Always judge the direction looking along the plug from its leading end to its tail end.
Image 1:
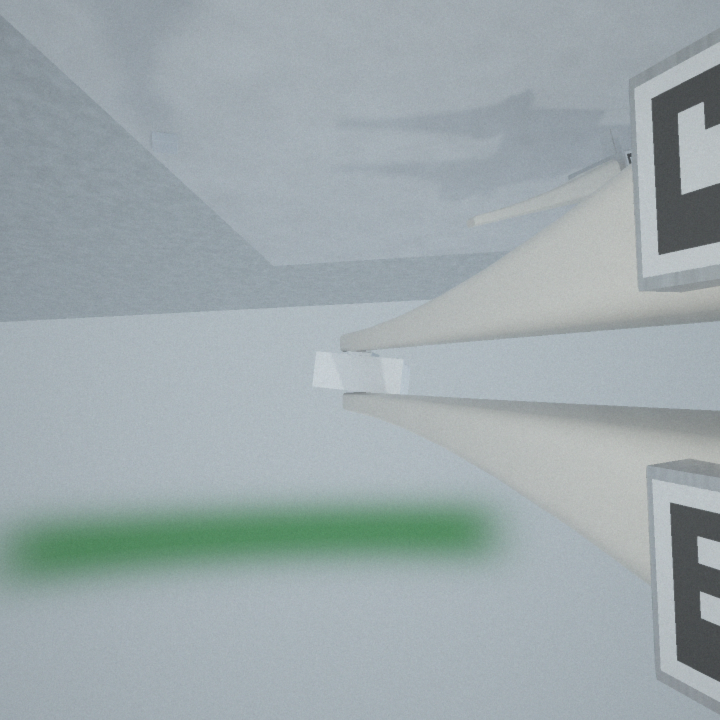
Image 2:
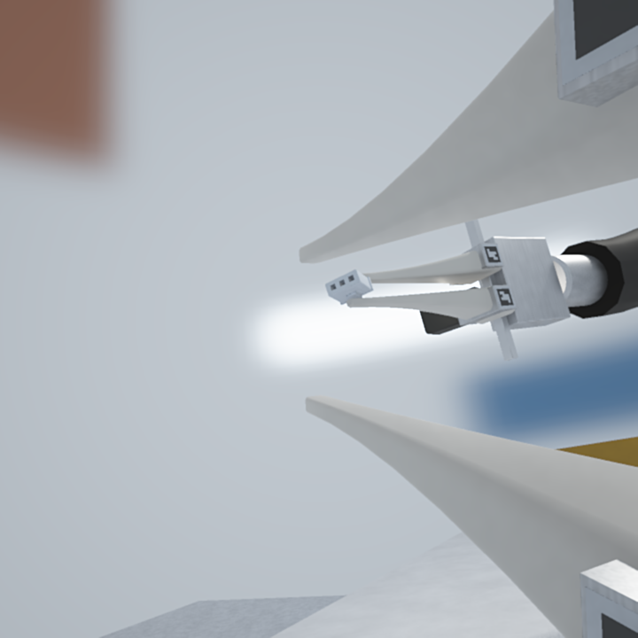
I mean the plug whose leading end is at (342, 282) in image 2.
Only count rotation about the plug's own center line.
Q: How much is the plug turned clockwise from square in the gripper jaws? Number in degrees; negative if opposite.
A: -7.7
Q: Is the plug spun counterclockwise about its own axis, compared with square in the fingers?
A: yes
